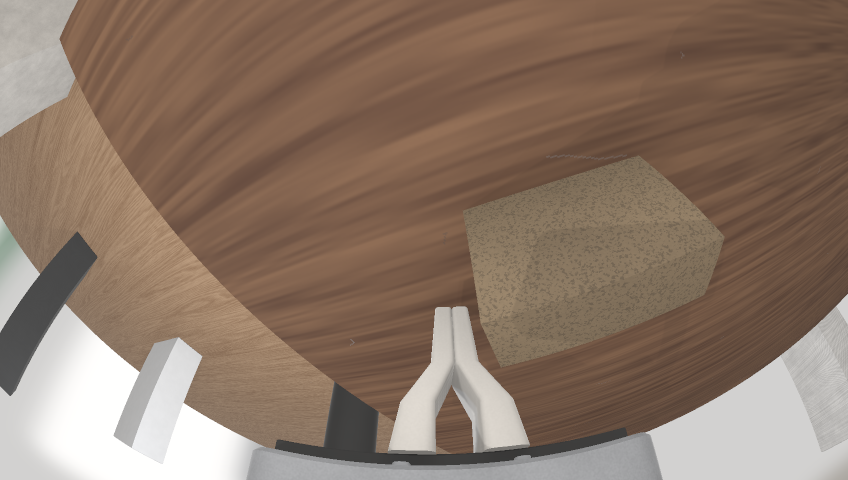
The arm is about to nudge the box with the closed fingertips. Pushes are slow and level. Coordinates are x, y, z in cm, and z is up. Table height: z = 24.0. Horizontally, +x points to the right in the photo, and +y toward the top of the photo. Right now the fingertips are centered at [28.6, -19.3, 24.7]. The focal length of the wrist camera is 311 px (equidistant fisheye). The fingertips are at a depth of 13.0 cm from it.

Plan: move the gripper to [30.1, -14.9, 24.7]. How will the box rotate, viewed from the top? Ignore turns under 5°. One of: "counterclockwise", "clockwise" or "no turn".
clockwise
